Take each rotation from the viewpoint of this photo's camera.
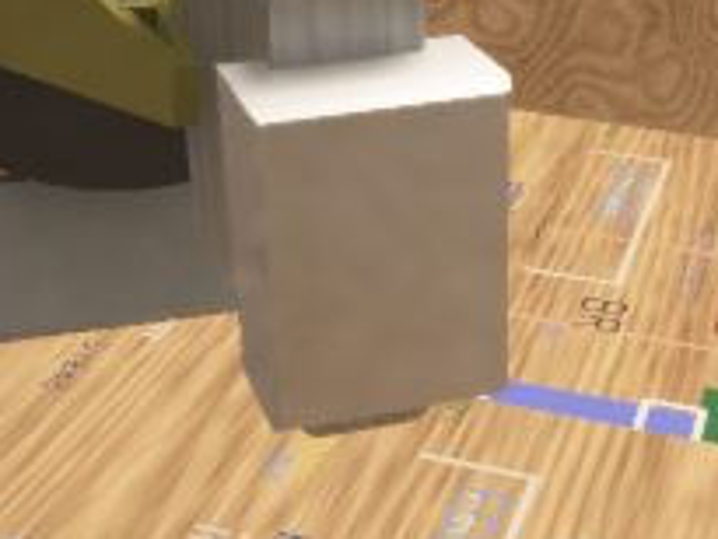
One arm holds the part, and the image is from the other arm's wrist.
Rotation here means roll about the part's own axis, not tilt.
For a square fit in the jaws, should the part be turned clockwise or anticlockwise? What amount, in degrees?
5° clockwise
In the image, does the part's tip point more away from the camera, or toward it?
Toward
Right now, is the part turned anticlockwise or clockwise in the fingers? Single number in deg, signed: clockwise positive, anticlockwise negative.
-5
